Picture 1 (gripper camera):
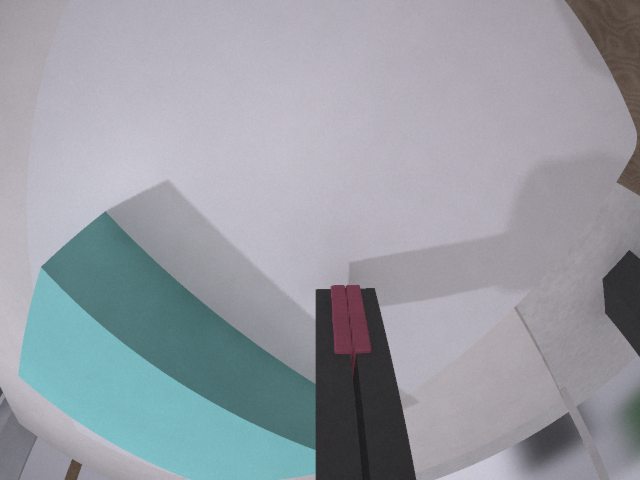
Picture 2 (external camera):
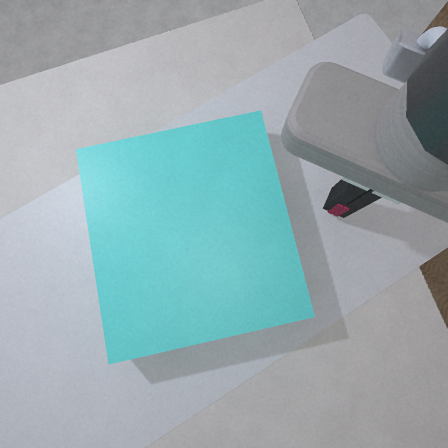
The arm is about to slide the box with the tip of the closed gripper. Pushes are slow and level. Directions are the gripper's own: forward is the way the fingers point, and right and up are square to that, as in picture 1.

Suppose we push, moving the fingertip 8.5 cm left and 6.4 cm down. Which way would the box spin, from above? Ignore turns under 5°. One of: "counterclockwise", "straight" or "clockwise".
straight

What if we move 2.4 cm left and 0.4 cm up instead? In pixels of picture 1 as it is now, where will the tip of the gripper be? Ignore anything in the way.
(284, 303)

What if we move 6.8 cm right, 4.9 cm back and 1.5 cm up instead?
(559, 359)

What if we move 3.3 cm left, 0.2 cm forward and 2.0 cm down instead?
(269, 337)

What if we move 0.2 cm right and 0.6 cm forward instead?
(347, 300)

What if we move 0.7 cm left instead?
(325, 310)
